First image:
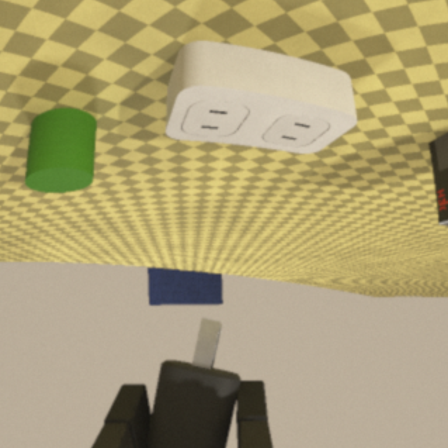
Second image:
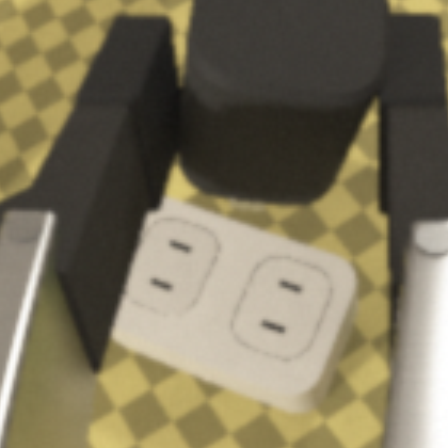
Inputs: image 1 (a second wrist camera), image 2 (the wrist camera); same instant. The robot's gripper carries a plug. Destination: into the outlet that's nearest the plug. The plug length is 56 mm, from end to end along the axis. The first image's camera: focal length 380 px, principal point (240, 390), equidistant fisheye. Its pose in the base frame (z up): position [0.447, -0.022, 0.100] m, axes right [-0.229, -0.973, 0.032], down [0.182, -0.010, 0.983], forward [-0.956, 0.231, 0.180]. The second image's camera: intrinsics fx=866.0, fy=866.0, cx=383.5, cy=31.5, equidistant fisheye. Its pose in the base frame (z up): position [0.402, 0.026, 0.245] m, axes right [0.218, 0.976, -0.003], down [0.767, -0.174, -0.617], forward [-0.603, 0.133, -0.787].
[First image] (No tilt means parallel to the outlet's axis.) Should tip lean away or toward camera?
toward

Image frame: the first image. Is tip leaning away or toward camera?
away

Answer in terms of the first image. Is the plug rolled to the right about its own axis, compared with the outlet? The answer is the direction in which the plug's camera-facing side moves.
no

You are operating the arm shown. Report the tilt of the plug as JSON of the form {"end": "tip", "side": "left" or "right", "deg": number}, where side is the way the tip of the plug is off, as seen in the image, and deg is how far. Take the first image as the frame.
{"end": "tip", "side": "right", "deg": 14}

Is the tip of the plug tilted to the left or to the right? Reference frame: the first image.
The tip is tilted to the right.
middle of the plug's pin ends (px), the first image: (212, 320)
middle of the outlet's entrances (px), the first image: (214, 120)
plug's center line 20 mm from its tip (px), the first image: (201, 376)
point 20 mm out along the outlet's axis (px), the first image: (214, 164)
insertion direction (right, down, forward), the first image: [-0.03, -0.98, -0.18]
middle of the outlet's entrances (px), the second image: (282, 306)
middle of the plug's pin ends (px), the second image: (249, 176)
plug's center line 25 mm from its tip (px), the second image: (264, 117)
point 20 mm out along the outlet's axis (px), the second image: (273, 279)
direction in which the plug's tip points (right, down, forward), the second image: [-0.24, 0.54, 0.81]
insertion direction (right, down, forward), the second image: [0.00, 0.62, 0.79]
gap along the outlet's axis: 7.91 cm
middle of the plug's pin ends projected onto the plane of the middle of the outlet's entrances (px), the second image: (289, 314)
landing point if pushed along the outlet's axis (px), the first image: (207, 117)
